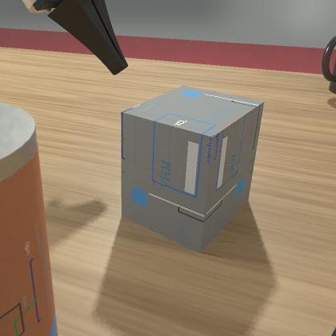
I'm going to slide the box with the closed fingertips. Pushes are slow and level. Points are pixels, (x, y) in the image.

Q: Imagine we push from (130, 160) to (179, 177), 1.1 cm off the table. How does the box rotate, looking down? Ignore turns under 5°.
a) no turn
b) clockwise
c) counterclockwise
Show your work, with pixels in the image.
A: In the image, it goes mostly right.
The center of mass is at (190, 160). Projected to the push's height, it's at (187, 196).
The push's line passes above the center of mass.
Pushing right, above the center of mass, turns it clockwise.
Answer: b
